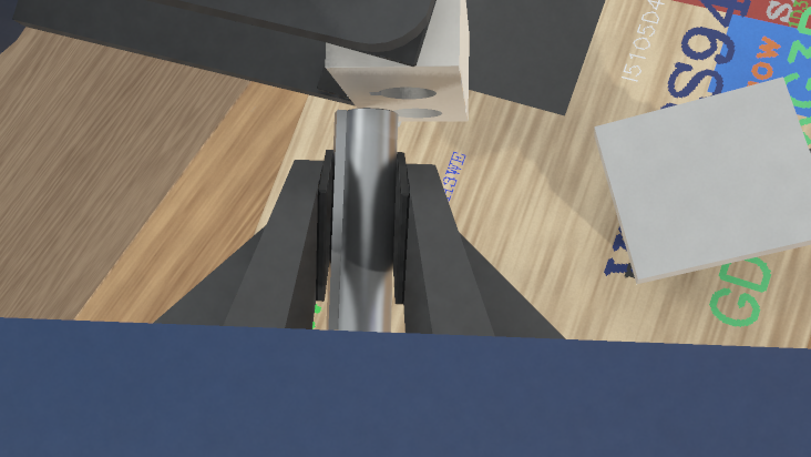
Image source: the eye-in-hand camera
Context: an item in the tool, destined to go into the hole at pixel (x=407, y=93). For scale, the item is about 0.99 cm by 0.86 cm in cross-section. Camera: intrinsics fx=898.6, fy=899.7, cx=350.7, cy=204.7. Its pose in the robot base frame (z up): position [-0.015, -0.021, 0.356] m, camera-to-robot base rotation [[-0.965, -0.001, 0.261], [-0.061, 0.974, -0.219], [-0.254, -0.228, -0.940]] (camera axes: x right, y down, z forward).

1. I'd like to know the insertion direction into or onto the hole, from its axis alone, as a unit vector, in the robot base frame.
[0.00, -0.99, 0.14]

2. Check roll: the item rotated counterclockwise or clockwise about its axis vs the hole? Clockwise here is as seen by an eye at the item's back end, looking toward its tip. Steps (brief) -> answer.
Across its tip, its midline runs from (340, 110) to (401, 115)
Matched to the hole, that would run from (340, 112) to (402, 113)
So it's rolled about 20° clockwise
Answer: Clockwise

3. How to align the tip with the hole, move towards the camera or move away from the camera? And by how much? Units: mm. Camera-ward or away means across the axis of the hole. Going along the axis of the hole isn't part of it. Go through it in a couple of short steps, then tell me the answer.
Tip at (371, 113), hole at (407, 93)
Gap along the axis ≈ 2.6 mm
Pushed straight in, it lands at (371, 96)
Its miss has a component of 3.8 px away from the camera
Scale that way ≈ 1.31 px/mm
Offset = 3.8 / 1.31 = 2.9 mm
Answer: 2.9 mm towards

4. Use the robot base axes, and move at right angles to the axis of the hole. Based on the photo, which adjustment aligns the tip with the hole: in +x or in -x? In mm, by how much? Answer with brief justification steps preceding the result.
Move right ≈ 5.6 mm, along [-0.97, -0.03, -0.22]
Move away from the camera ≈ -2.9 mm, along [0.22, -0.14, -0.96]
x: 5.6 × -0.97 + -2.9 × 0.22 = -6.1 mm
Answer: 6.1 mm -x

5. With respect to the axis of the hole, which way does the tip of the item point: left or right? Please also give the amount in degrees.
1 degree right

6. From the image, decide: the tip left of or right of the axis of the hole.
Left

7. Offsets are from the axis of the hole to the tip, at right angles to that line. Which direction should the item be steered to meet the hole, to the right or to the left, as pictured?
It should be steered to the right.

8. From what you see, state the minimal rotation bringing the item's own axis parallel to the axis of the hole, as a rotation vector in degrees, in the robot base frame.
[-1, 0, 1]

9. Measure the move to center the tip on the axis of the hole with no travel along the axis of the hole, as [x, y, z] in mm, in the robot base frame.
[-6.1, 0.2, 1.6]

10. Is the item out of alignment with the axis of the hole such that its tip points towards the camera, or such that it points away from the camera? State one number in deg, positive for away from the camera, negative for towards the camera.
+1

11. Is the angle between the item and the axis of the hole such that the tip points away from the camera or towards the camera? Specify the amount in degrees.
1 degree away

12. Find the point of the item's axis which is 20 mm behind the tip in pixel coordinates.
(366, 239)

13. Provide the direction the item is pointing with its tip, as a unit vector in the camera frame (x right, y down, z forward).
[0.04, -0.99, 0.09]

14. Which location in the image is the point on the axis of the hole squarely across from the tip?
(407, 110)
